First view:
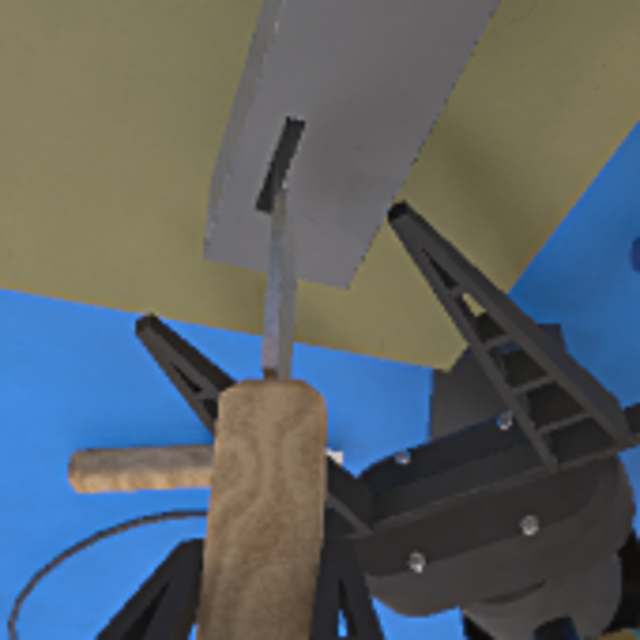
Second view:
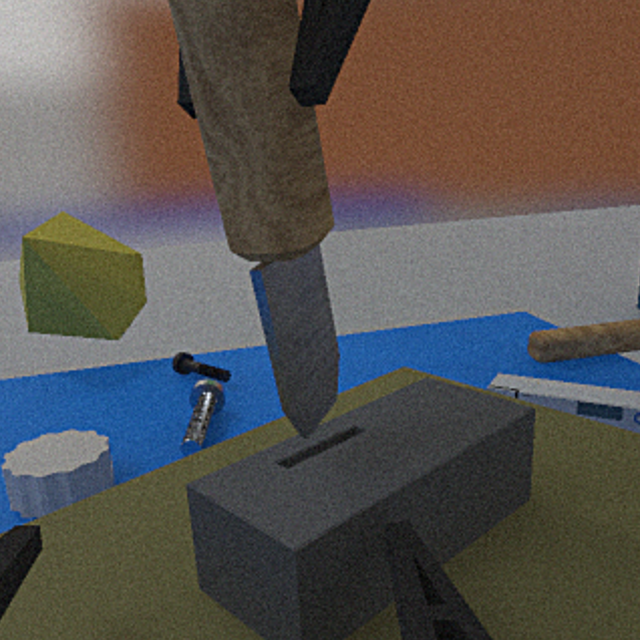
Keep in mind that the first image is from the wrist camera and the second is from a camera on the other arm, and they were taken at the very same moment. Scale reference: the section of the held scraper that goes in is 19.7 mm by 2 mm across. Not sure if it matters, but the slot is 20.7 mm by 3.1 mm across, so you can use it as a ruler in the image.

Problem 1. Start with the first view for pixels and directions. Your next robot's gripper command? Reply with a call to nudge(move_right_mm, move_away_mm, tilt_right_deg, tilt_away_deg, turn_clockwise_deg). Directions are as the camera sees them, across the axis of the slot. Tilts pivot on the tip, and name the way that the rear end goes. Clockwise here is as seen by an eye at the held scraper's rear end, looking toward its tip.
nudge(-1.6, -3.1, 2, -10, 21)

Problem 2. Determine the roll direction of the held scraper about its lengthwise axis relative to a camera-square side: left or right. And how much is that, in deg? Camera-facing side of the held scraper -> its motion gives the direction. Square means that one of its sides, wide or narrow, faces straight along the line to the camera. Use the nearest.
7° left
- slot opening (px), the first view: [279, 169]
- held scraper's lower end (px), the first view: [287, 212]
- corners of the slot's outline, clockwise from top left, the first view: [287, 118], [306, 123], [271, 214], [254, 210]
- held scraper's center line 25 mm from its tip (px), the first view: [279, 348]
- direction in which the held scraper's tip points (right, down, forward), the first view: [-0.02, -0.89, 0.46]
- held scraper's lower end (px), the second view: [320, 418]
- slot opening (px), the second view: [323, 445]
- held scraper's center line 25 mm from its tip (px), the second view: [294, 291]
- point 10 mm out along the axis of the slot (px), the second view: [321, 396]
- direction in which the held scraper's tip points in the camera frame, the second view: [0.16, 0.88, 0.45]
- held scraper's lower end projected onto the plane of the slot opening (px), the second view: [322, 453]
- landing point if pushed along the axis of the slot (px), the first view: [288, 183]
